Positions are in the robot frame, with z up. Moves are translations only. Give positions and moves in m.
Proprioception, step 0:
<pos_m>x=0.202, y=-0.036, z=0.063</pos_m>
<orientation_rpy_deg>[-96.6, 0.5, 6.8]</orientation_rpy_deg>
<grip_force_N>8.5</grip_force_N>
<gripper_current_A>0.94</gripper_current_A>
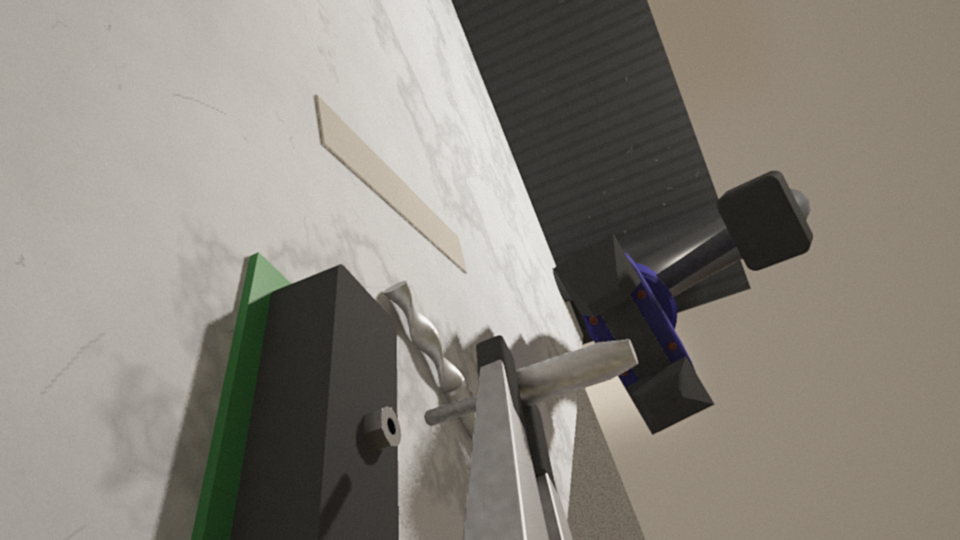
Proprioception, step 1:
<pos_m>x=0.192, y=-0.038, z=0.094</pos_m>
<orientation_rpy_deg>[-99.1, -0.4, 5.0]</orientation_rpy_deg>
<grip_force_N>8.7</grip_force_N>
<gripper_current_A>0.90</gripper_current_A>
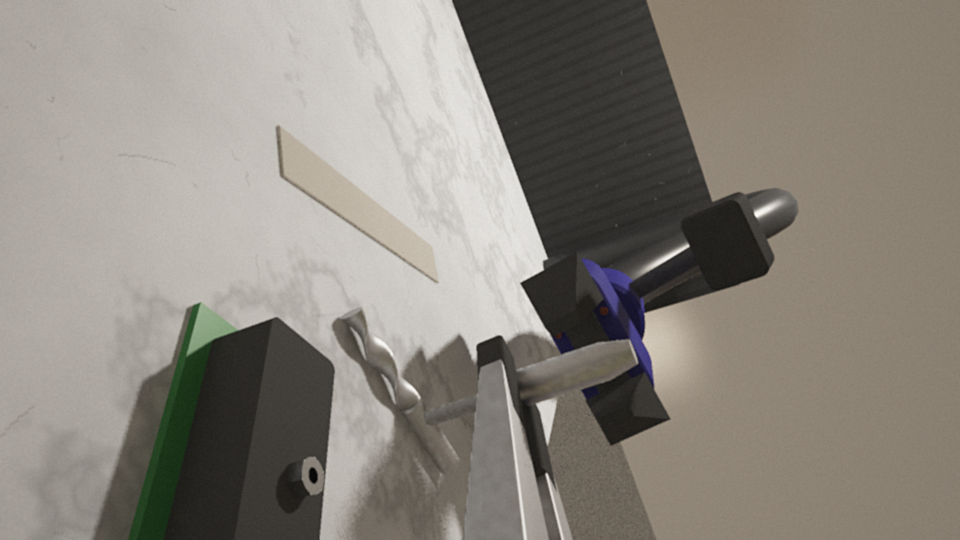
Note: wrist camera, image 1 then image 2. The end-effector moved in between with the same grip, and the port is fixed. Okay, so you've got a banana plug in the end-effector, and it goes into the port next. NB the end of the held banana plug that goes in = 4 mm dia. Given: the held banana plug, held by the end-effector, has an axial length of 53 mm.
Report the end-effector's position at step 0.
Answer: x=0.202, y=-0.036, z=0.063
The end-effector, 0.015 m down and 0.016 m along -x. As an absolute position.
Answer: x=0.176, y=-0.038, z=0.079
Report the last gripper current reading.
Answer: 0.90 A
